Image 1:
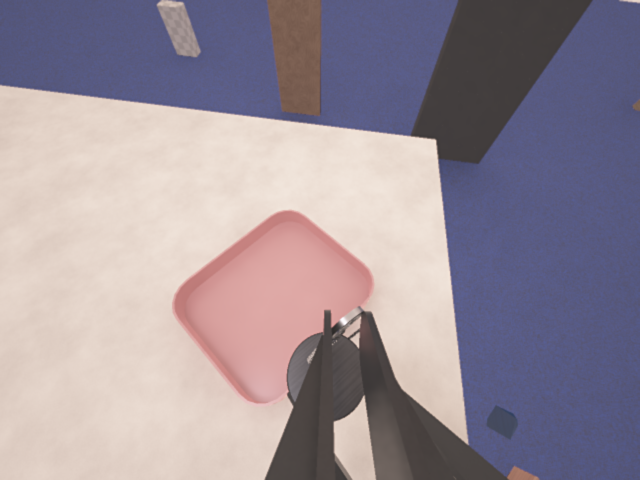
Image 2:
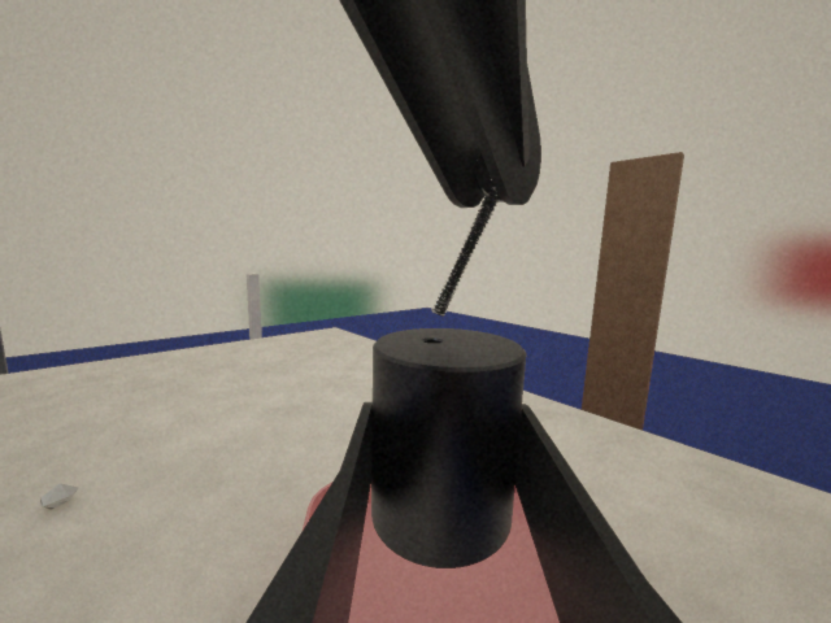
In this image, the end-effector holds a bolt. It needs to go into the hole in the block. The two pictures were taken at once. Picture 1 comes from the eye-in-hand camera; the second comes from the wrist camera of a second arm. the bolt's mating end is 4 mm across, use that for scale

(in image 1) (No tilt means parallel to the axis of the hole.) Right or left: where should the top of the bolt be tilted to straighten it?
left
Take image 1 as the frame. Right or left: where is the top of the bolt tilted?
right
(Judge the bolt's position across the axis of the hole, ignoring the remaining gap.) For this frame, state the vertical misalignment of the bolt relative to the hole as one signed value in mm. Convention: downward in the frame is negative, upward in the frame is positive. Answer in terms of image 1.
+5.3 mm
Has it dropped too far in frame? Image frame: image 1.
No
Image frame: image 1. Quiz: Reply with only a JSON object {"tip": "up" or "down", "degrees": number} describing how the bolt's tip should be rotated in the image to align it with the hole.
{"tip": "up", "degrees": 12.3}
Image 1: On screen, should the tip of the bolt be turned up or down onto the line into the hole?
up
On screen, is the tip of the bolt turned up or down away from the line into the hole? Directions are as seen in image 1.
down
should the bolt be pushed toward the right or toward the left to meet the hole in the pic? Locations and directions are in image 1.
toward the right
